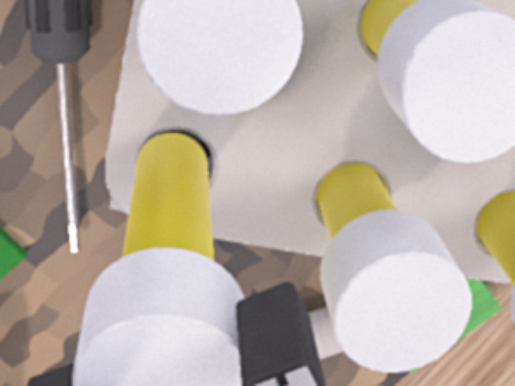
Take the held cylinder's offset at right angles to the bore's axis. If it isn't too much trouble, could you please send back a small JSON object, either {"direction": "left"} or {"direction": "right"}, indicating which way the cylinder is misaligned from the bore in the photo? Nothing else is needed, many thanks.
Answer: {"direction": "left"}
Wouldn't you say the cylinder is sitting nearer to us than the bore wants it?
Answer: Yes
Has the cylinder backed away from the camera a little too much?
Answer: No
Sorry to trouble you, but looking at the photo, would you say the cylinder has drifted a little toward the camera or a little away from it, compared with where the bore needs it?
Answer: toward
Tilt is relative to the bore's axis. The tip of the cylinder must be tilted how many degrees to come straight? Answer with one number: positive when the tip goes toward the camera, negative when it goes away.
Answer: -2°
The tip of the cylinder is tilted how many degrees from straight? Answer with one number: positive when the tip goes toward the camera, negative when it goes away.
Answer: +2°
